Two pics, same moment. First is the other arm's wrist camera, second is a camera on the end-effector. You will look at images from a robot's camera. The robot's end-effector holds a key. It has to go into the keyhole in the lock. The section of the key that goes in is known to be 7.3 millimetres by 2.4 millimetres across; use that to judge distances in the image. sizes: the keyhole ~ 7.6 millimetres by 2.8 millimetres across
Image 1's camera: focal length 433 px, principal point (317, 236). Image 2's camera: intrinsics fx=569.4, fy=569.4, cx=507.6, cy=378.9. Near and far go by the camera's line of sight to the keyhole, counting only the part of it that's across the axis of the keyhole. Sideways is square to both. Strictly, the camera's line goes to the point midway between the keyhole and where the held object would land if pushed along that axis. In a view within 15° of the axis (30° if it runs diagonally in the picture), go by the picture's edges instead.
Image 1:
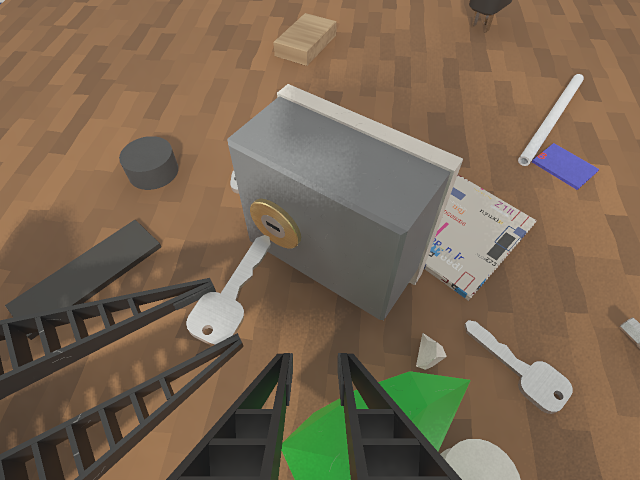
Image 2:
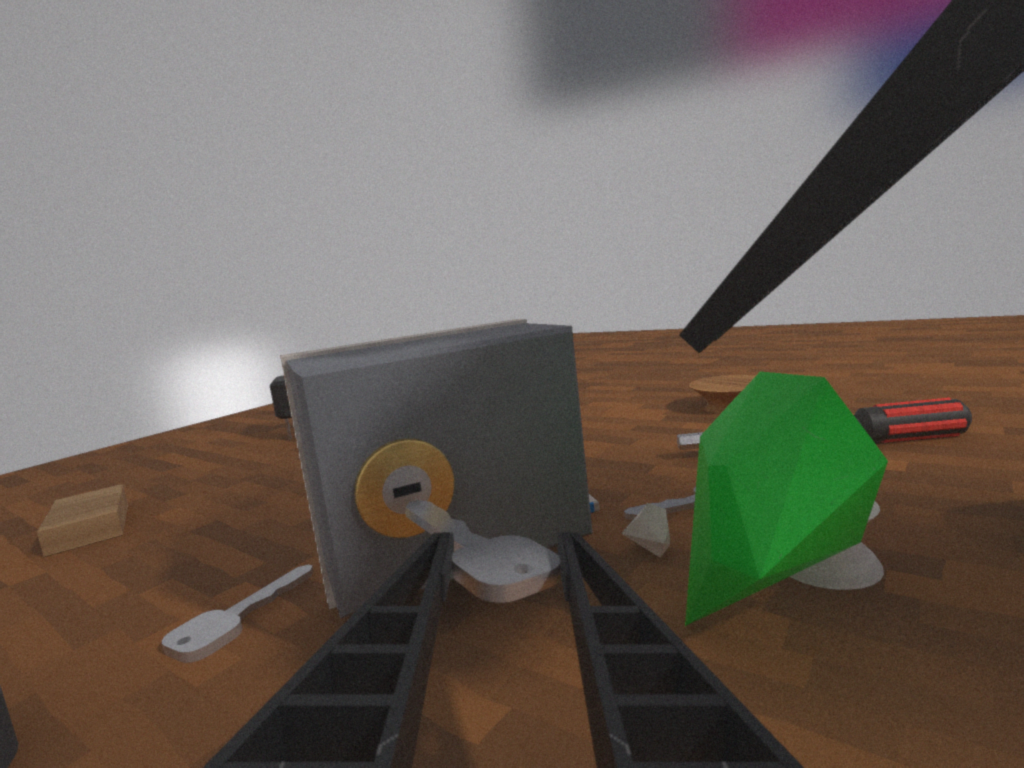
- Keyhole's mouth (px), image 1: (273, 226)
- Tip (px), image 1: (267, 237)
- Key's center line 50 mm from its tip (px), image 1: (204, 336)
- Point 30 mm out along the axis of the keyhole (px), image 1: (226, 274)
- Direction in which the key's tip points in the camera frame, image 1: [0.41, -0.75, 0.51]
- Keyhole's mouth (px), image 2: (407, 489)
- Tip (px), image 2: (413, 505)
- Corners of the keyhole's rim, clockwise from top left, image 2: (392, 488), (420, 481), (421, 491), (394, 498)
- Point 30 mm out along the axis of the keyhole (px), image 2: (441, 529)
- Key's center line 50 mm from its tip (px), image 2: (529, 581)
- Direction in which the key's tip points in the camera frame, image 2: [-0.57, -0.11, 0.81]
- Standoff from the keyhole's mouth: 4.6 mm
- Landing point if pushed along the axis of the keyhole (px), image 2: (409, 500)
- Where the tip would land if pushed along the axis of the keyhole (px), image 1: (273, 230)
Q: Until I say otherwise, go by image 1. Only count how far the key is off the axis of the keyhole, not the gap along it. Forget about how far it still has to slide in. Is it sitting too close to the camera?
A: No
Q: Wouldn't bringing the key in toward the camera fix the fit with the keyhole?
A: Yes
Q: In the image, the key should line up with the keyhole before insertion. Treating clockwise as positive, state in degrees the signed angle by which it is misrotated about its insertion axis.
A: +6.7°
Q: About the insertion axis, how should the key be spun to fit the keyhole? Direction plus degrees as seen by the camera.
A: CCW 6.7°
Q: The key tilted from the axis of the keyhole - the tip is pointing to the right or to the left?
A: Left
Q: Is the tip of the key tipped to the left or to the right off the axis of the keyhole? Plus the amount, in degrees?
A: Left, 10.2 degrees
